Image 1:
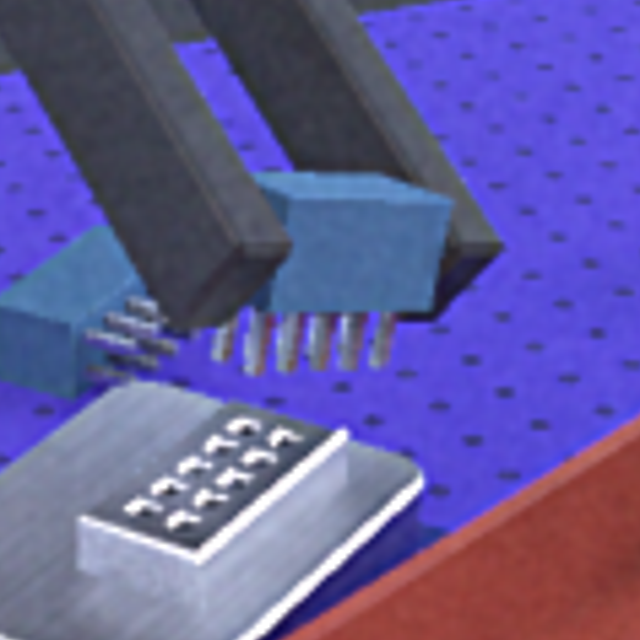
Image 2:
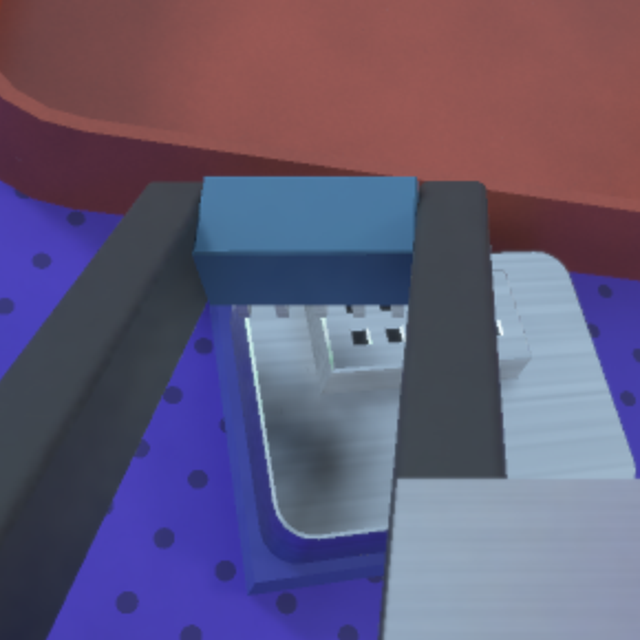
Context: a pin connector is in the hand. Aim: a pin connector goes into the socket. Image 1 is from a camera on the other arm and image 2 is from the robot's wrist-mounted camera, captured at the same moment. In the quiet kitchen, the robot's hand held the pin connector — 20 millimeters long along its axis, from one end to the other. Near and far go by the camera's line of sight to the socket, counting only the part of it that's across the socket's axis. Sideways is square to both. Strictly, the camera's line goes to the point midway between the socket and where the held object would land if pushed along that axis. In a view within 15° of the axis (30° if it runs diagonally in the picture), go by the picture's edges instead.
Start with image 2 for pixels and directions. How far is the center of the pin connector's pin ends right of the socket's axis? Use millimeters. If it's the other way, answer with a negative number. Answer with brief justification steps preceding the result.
Lower end at (323, 295), socket at (424, 316)
Gap along the axis ≈ 6.0 mm
Pushed straight in, it lands at (312, 318)
Its miss has a component of 97.8 px left
Scale that way ≈ 7.1 px/mm
Offset = 97.8 / 7.1 = 13.8 mm
Final answer: -13.8
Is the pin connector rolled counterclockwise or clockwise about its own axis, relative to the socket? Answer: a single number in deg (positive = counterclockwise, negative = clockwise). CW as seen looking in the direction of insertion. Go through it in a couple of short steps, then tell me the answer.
Across its lower end, its midline runs from (242, 296) to (404, 295)
Matched to the socket, that would run from (242, 313) to (402, 278)
So it's rolled about 14° clockwise
Final answer: -14
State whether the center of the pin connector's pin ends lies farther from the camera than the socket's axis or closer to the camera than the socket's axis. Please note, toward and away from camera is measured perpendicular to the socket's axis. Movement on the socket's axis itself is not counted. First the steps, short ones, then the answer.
Image 2: lower end at (323, 295), socket at (424, 316)
Image 1: lower end at (300, 363), socket at (215, 473)
Let g be the gap along the axis, d the offset away from image 2's camera, and s the offset to the right in image 2
s ≈ -13.8 mm
In image 2 it looks -4.8 mm out along the axis: 0.58 g + 0.81 d + 0.06 s = -4.8
In image 1 it looks 12.1 mm out along the axis: 0.86 g - 0.48 d - 0.19 s = 12.1
Solving: g = 5.9 mm, d = -9.1 mm
Final answer: Closer
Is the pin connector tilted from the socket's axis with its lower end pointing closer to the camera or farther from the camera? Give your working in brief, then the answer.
Lower end at (323, 295)
20 mm back along its center line: (307, 214)
If it were straight, that would be at (362, 211)
The difference has a component of 23.1 px closer to the camera
At about 6.57 px/mm, that's 23.1 / 6.57 = 3.5 mm
Its rear end leans asin(3.5 / 20) = 10° that way, so its lower end points farther from the camera
Final answer: Farther
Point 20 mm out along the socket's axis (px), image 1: (214, 309)
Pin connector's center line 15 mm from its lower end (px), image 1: (327, 232)
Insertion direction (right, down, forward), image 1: [0.02, 0.85, 0.53]
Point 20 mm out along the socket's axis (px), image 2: (470, 239)
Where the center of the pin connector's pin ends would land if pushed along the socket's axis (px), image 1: (300, 410)
